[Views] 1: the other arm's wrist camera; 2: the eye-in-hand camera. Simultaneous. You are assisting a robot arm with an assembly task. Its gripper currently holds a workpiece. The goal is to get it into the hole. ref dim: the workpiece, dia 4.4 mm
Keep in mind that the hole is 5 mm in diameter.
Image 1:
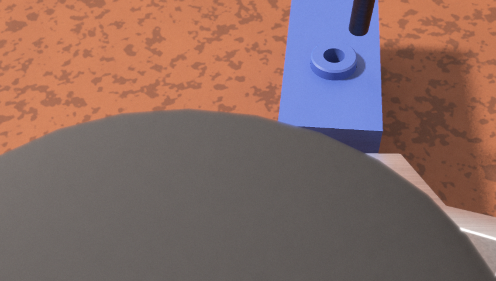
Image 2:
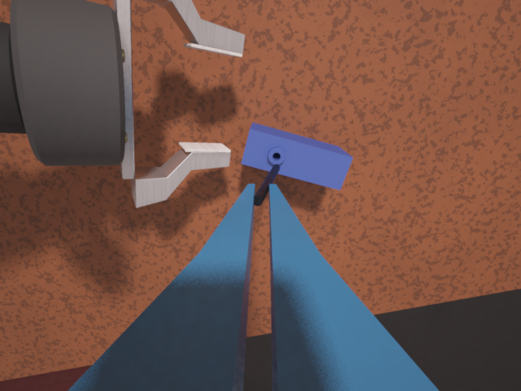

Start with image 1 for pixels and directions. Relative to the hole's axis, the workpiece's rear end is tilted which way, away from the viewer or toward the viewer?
Toward

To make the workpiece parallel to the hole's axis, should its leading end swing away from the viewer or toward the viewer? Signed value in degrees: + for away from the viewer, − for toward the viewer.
-10

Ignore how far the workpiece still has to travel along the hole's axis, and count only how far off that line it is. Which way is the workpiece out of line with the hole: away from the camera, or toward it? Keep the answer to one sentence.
It is out of line away from the camera.

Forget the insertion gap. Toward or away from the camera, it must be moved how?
Toward the camera

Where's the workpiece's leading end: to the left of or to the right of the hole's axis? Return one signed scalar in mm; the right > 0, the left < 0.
5

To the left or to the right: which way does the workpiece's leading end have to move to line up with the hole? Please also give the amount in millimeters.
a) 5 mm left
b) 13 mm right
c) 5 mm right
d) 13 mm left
a
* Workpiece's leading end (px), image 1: [358, 28]
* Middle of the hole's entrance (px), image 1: [334, 55]
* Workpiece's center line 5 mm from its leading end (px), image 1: [361, 13]
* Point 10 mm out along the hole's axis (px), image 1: [337, 21]
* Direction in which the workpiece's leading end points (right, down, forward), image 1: [0.03, 0.49, 0.87]
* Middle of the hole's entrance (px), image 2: [276, 156]
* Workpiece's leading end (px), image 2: [276, 167]
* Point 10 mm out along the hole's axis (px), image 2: [277, 160]
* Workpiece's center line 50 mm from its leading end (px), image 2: [260, 196]
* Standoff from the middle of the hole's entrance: 7 mm
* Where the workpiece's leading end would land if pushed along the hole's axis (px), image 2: [276, 164]
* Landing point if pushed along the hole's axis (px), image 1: [355, 53]

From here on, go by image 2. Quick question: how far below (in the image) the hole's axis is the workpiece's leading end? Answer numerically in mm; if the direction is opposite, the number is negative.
5

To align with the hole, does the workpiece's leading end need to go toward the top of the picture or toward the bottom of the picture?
Up

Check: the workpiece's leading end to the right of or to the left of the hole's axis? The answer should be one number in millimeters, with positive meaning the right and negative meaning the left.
0

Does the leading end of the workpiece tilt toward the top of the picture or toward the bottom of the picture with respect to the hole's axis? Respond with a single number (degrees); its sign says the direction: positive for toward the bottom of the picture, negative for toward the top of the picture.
1

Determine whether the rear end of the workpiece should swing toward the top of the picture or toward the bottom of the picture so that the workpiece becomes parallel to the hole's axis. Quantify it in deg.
Down, 1 degree
